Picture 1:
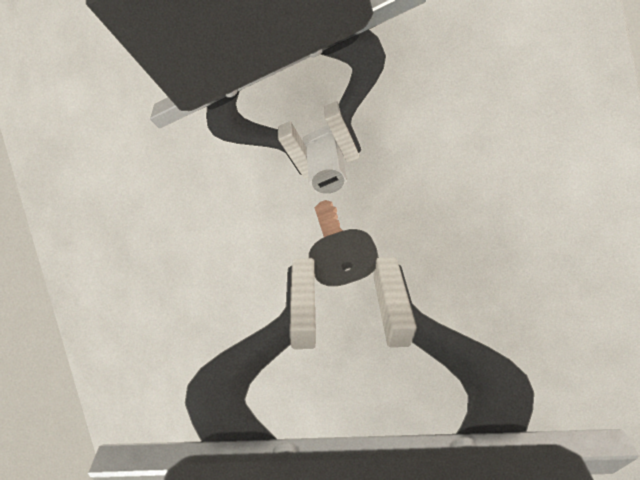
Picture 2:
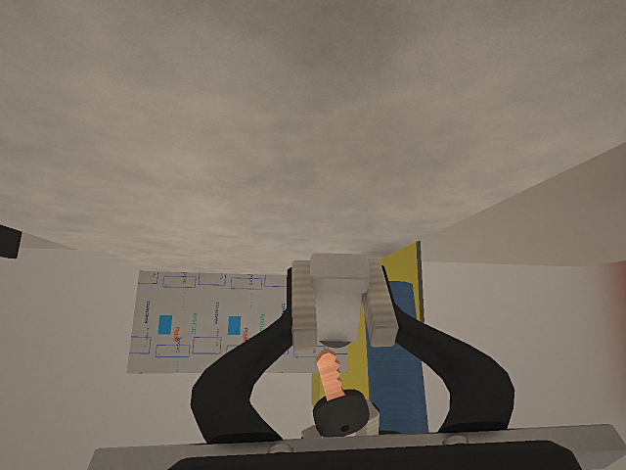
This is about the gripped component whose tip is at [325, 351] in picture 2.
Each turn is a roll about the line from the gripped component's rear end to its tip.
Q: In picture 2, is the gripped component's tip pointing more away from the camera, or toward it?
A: toward
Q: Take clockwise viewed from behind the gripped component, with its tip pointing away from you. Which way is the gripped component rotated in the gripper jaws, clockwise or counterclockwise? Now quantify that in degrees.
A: 16° counterclockwise
